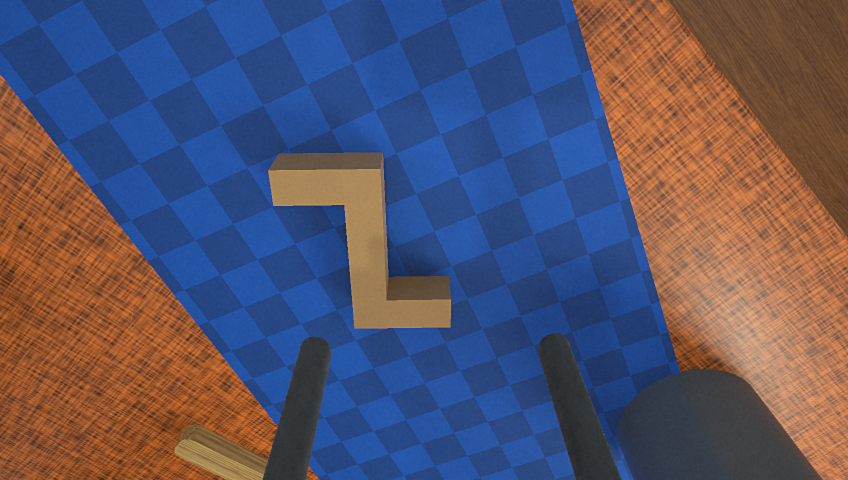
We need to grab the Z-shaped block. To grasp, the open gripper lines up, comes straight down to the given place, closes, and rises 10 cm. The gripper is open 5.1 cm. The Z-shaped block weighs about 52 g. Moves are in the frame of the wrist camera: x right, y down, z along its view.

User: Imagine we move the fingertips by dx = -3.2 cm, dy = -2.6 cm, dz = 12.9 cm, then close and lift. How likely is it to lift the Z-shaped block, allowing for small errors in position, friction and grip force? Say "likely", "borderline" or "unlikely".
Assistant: likely
